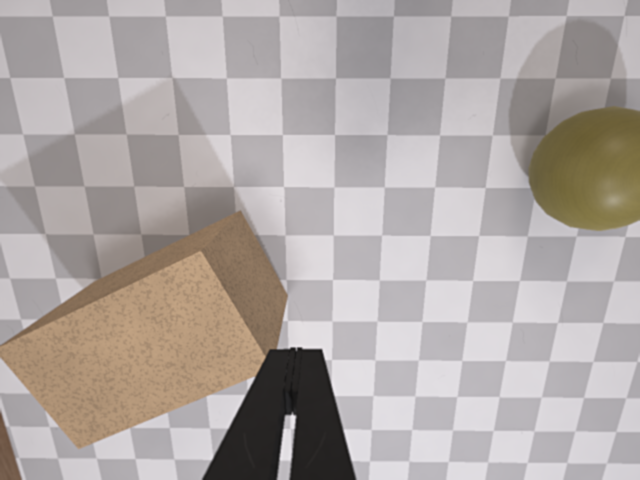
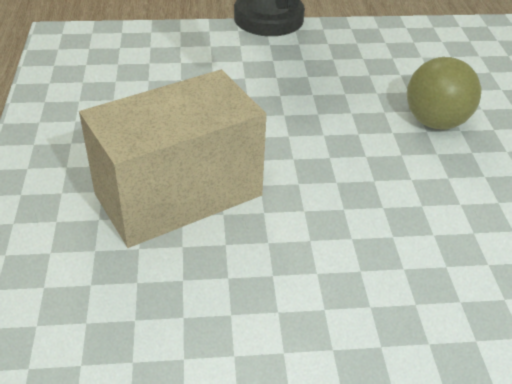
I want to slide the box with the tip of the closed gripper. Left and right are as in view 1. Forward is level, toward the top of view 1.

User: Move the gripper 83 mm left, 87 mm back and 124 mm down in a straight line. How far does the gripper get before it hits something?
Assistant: About 92 mm
